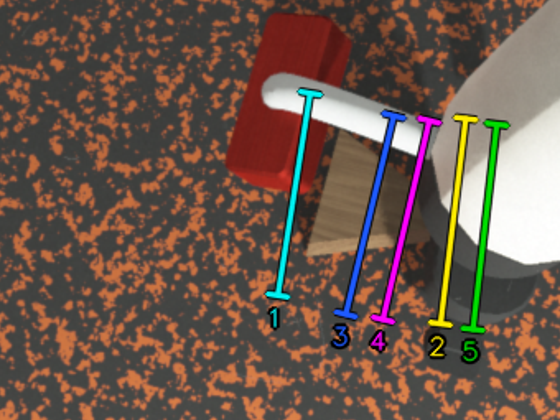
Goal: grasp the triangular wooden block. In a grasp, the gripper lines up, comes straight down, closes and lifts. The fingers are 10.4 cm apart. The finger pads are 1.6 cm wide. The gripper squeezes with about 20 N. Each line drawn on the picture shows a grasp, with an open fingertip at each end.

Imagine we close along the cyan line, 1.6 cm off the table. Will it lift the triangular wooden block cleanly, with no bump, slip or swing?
No
